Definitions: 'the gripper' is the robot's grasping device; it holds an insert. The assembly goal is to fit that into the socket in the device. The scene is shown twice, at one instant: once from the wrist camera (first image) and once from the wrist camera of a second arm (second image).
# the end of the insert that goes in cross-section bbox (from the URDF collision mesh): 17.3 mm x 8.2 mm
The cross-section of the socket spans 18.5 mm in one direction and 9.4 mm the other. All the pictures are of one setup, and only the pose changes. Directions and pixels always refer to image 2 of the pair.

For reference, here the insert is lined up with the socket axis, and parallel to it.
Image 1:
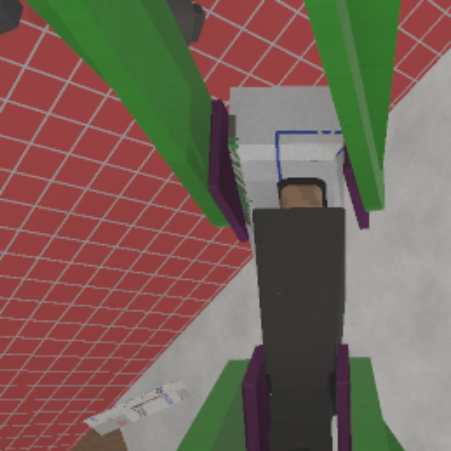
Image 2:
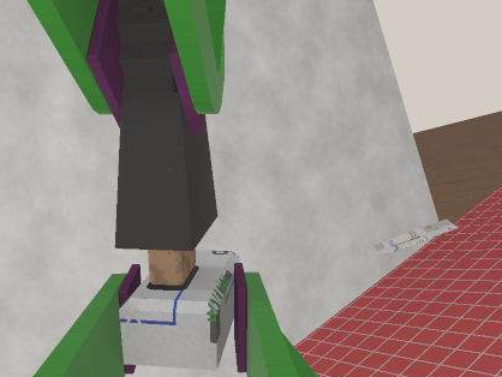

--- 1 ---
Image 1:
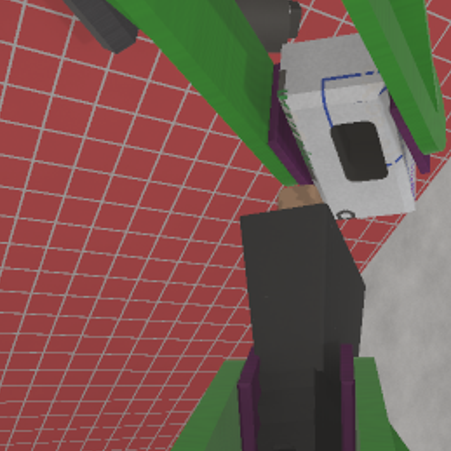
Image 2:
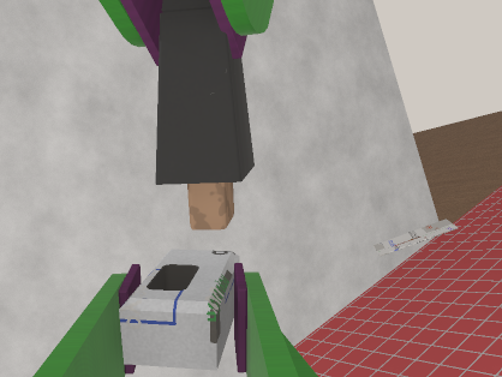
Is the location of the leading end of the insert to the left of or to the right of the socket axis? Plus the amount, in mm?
right, 9.9 mm
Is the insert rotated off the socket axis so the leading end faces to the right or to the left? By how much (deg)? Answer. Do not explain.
right, 2°
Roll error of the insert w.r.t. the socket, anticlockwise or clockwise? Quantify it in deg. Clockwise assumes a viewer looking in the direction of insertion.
anticlockwise, 1°
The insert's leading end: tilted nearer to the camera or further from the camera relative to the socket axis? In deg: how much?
nearer, 3°
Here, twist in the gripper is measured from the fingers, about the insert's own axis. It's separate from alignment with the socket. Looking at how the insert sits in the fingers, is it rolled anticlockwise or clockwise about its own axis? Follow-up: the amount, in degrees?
anticlockwise, 14°
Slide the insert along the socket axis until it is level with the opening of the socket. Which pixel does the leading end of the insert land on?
[214, 280]

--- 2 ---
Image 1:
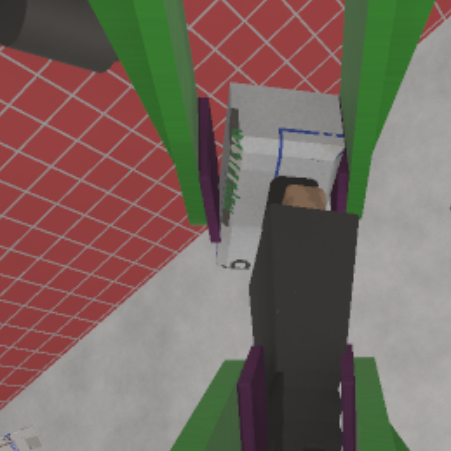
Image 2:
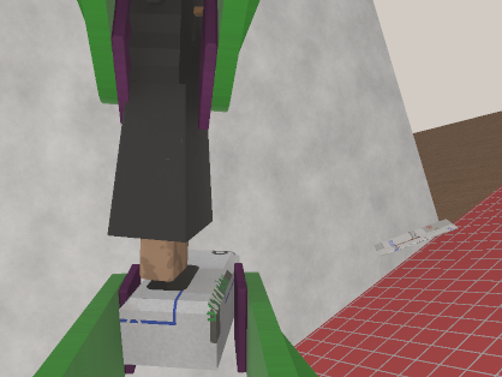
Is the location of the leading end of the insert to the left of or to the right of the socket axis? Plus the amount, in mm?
left, 2.3 mm
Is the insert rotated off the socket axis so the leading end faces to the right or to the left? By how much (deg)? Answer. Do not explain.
left, 5°
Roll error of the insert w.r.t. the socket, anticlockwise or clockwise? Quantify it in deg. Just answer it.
0°
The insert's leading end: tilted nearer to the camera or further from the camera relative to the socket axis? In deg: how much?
nearer, 5°
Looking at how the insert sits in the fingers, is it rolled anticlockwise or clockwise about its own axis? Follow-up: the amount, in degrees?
clockwise, 13°
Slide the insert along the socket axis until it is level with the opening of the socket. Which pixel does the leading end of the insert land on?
[165, 278]

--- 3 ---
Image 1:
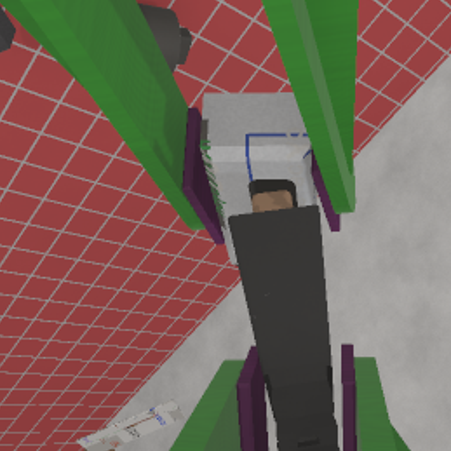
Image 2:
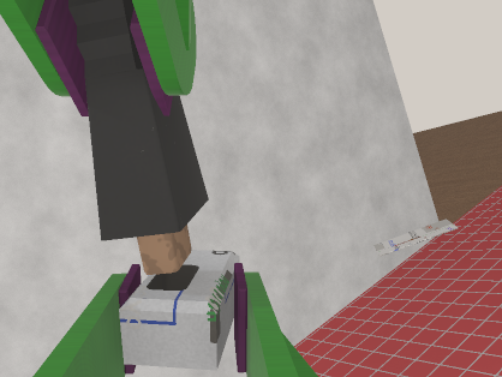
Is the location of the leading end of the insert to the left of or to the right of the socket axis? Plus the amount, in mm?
left, 1.0 mm
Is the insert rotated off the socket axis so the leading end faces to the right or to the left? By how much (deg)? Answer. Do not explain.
right, 8°
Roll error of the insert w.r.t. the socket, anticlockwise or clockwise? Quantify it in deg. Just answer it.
0°
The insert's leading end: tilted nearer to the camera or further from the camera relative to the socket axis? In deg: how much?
nearer, 2°
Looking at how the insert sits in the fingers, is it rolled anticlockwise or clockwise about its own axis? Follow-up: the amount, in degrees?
0°
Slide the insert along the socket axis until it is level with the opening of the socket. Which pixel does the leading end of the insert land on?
[170, 280]
